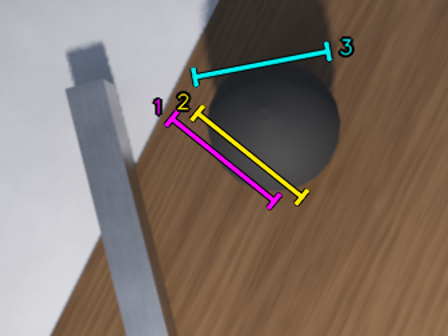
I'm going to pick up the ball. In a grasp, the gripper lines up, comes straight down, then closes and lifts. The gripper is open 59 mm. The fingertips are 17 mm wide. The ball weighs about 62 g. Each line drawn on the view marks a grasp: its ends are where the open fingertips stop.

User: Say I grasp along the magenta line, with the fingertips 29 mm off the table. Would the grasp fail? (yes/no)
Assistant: yes
